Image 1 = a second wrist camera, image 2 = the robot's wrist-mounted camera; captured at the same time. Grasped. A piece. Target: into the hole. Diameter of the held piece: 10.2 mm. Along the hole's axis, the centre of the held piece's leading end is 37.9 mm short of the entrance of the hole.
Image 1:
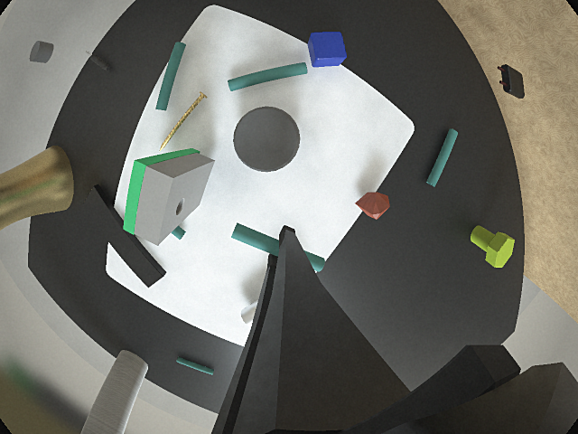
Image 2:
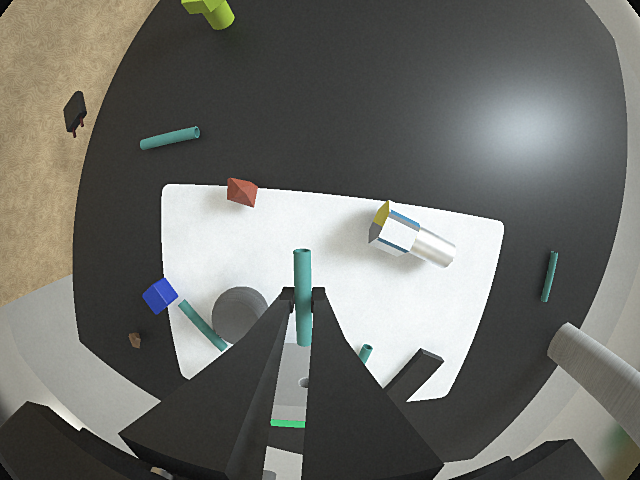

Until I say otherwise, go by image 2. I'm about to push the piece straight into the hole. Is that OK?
Yes. It's lined up and straight, so guide it straight in.
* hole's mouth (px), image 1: [180, 206]
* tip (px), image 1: [234, 230]
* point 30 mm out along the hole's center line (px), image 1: [222, 225]
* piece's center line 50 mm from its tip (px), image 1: [305, 258]
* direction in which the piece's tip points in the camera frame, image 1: [-0.90, -0.39, -0.18]
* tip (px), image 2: [304, 342]
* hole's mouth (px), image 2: [306, 382]
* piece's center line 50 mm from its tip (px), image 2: [302, 271]
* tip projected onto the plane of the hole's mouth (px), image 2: [306, 382]
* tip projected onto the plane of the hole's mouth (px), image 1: [180, 206]
